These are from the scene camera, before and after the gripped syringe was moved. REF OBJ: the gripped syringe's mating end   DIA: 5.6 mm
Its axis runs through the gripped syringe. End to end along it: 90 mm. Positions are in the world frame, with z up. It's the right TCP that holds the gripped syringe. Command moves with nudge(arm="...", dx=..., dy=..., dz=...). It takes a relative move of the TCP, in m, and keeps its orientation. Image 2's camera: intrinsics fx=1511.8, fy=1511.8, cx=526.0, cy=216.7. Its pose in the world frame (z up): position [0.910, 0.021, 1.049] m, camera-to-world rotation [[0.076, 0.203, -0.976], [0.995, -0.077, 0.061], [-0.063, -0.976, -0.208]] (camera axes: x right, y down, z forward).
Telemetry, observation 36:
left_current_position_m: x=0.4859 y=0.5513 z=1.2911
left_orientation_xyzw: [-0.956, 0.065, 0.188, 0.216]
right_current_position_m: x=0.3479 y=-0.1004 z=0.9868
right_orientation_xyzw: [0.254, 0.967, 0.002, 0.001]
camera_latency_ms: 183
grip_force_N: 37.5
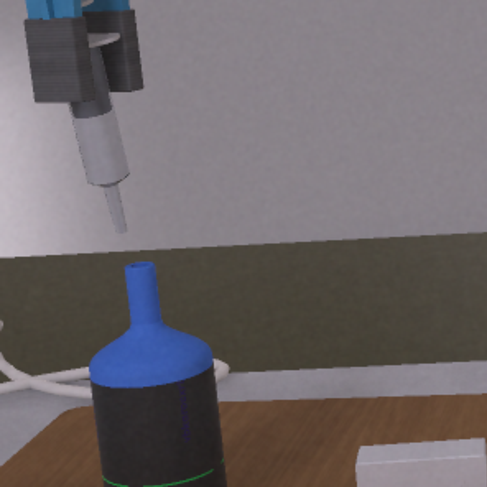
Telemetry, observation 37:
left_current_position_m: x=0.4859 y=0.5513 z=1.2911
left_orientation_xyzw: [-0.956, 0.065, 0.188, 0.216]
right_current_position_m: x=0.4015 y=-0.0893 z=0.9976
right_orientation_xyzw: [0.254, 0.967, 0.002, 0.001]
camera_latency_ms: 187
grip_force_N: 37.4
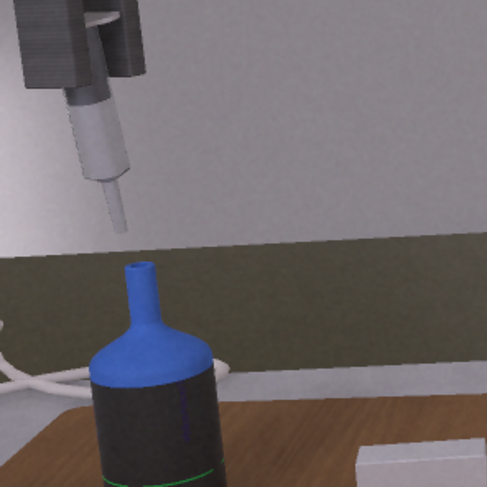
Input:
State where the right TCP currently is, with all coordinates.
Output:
x=0.4015 y=-0.0893 z=0.9976
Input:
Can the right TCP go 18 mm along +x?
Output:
nudge(arm="right", dx=0.0180, dy=0.0000, dz=0.0000)
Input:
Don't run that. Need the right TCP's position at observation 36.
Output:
x=0.3479 y=-0.1004 z=0.9868
